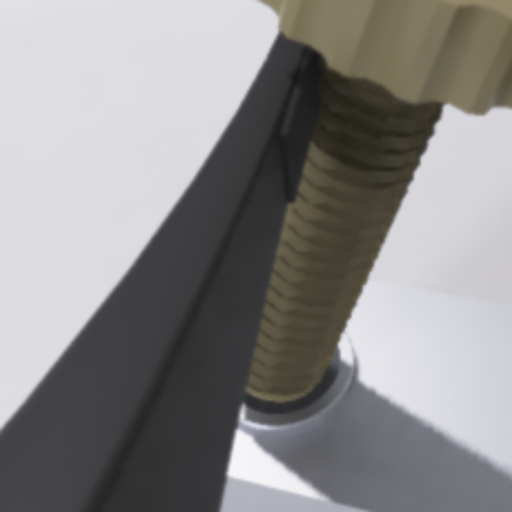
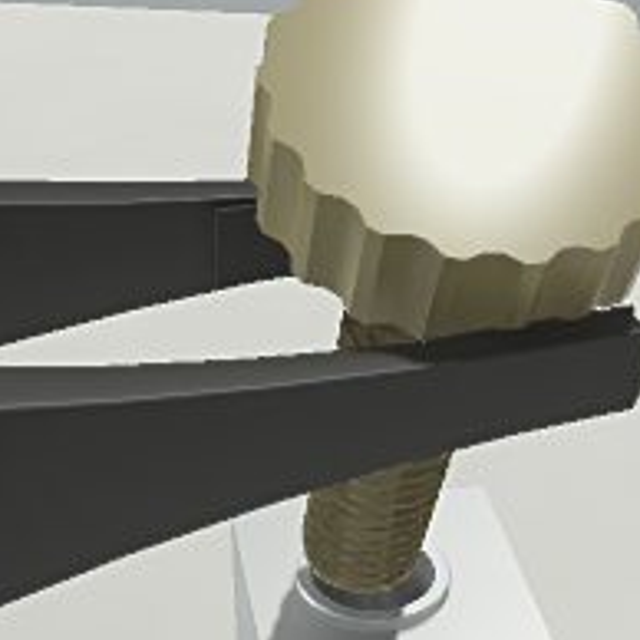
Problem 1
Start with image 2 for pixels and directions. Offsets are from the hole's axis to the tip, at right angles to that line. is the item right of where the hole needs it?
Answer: no
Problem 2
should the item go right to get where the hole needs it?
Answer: yes
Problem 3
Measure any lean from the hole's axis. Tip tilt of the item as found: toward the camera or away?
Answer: As found, the tip is tilted 20.2° away from the camera.
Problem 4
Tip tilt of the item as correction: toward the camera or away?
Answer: As correction, the tip should be tilted 20.2° toward the camera.
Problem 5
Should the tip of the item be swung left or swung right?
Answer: It should be swung right.
